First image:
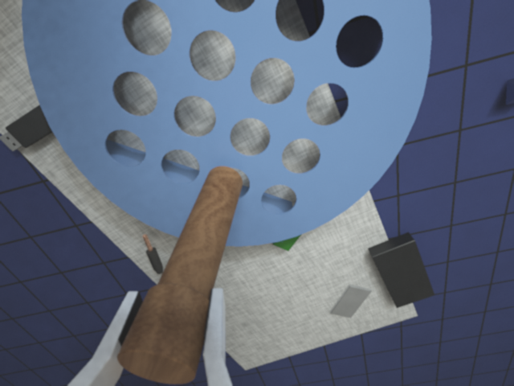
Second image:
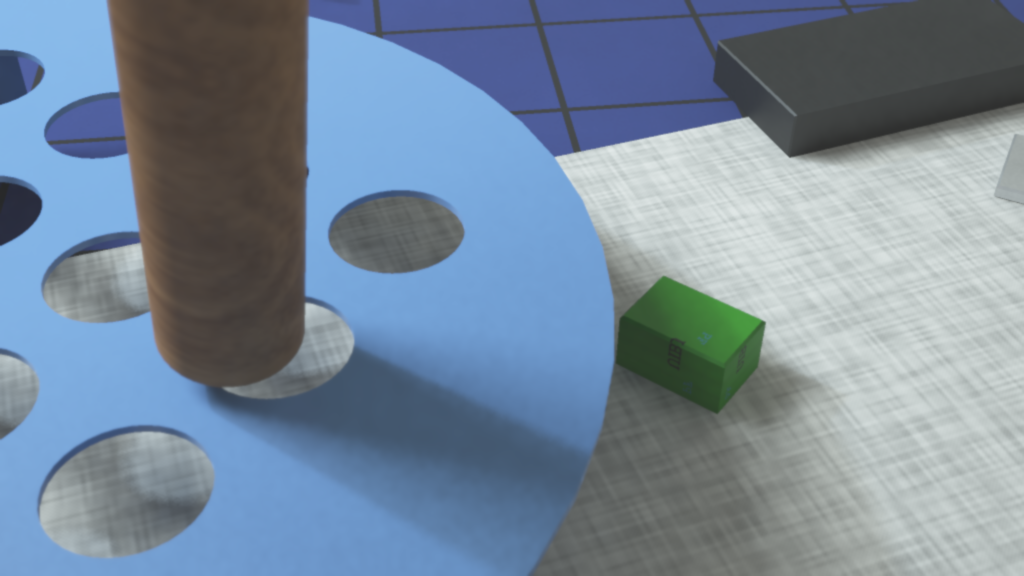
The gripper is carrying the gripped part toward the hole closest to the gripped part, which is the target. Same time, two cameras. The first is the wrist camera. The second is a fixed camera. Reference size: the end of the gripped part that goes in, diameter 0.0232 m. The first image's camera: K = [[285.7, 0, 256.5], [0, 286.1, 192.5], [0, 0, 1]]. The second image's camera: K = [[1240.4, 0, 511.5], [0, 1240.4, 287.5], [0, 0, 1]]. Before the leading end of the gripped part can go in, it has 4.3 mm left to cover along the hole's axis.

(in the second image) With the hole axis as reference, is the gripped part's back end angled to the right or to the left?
right
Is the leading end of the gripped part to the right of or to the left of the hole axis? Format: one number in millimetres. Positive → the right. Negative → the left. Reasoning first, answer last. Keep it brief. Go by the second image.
Tip at (230, 334), hole at (277, 344)
Gap along the axis ≈ 4.3 mm
Pushed straight in, it lands at (234, 354)
Its miss has a component of 44.0 px to the left
Scale that way ≈ 6.35 px/mm
Offset = 44.0 / 6.35 = 6.9 mm
Answer: -6.9
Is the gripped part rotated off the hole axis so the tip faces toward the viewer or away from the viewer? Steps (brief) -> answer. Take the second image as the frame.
Tip at (230, 334)
50 mm back along its center line: (215, 96)
If it were straight, that would be at (177, 54)
The difference has a component of 38.2 px toward the viewer
At about 3.91 px/mm, that's 38.2 / 3.91 = 9.8 mm
Its back end leans asin(9.8 / 50) = 11° that way, so its tip points away from the viewer
Answer: away
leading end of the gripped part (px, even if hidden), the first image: (225, 179)
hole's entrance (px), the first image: (231, 184)
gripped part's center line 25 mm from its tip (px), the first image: (216, 204)
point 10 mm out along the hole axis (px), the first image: (230, 191)
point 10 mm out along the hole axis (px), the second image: (270, 297)
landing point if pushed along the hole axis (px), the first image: (226, 176)
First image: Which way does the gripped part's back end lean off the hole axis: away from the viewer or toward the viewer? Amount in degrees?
away, 10°
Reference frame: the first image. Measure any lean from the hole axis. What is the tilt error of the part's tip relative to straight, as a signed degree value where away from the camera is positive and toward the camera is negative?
-10°
